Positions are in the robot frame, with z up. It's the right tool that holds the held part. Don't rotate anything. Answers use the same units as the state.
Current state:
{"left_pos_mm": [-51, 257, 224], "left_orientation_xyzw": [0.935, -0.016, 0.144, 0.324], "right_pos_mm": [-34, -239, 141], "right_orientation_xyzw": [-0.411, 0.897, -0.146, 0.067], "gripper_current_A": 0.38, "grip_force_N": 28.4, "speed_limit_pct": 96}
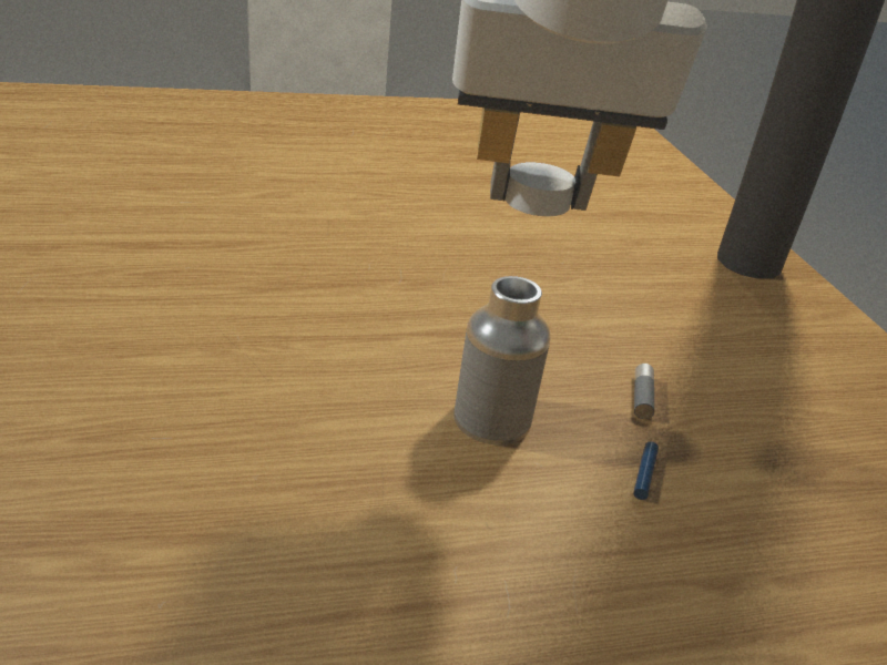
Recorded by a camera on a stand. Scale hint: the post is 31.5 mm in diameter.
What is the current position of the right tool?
[-34, -239, 141]
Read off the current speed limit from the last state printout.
96%
